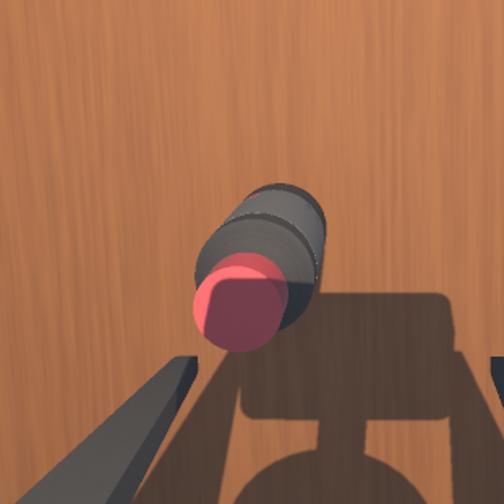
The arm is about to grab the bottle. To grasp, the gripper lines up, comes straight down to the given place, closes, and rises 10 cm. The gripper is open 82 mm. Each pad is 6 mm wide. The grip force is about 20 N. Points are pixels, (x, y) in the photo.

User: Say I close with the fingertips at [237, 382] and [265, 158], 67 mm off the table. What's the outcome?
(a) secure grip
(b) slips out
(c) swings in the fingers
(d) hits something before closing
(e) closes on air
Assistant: a
